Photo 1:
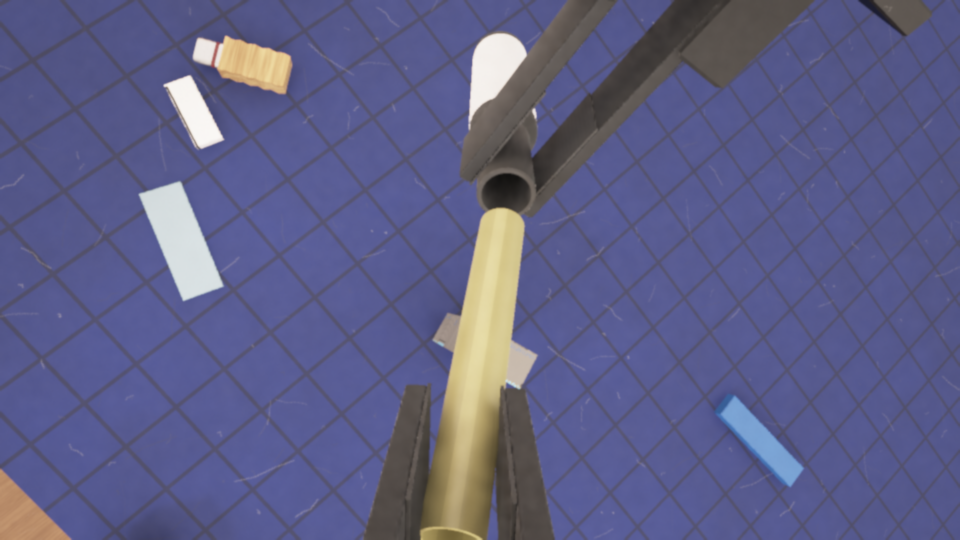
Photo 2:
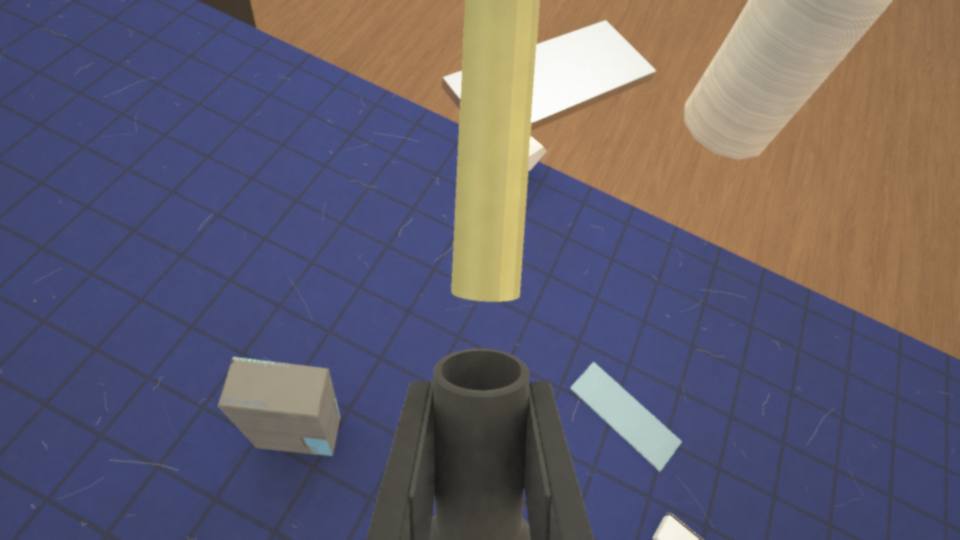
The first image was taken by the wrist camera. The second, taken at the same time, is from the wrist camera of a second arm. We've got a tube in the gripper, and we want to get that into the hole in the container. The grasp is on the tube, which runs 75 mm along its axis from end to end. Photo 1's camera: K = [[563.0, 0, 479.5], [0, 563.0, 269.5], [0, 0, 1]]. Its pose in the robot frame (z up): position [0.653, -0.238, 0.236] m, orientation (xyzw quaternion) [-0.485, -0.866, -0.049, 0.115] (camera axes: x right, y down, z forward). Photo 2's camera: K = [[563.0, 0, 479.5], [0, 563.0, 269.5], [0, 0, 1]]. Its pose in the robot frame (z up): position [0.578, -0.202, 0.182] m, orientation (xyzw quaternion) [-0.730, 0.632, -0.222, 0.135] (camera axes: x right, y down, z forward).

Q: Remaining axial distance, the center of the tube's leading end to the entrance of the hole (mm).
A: 13 mm

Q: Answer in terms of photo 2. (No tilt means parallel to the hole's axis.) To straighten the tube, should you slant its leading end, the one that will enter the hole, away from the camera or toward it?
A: away

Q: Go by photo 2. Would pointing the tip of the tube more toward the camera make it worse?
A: Yes

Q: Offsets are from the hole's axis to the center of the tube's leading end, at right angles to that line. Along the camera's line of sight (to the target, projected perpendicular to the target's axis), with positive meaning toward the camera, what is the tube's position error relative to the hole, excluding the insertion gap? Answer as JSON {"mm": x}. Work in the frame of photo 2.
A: {"mm": -2}

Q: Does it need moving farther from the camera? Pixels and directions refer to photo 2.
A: No.

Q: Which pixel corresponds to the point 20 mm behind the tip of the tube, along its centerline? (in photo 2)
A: [492, 166]

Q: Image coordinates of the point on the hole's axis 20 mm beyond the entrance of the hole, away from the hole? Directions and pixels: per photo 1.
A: [508, 239]

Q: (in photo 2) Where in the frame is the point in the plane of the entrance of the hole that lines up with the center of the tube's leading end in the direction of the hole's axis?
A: [484, 364]

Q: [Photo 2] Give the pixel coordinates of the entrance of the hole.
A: [481, 369]

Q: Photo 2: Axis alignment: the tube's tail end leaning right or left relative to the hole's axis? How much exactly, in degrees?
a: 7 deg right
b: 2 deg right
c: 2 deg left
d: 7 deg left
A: b

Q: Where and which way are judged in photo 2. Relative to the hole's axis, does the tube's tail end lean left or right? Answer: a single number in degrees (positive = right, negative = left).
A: 2

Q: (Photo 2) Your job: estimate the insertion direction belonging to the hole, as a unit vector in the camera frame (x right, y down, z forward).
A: [-0.02, 0.95, 0.32]

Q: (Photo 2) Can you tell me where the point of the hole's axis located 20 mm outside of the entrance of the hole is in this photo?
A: [483, 252]

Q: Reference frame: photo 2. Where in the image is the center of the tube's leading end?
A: [485, 293]

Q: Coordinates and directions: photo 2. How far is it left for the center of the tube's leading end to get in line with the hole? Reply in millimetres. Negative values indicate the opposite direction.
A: 0

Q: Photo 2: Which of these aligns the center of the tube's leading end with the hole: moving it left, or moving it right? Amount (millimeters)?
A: 0 mm

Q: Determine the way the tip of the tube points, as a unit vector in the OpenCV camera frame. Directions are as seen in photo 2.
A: [-0.05, 0.98, 0.17]

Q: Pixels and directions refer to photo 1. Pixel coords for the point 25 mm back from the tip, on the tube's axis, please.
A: [490, 300]

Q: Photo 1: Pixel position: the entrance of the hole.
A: [506, 195]

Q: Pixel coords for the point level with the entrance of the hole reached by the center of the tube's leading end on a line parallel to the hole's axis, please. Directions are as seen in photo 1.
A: [501, 198]

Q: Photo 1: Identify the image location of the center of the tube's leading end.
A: [502, 225]

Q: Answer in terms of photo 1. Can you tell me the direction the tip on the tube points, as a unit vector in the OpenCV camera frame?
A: [0.13, -0.70, 0.70]
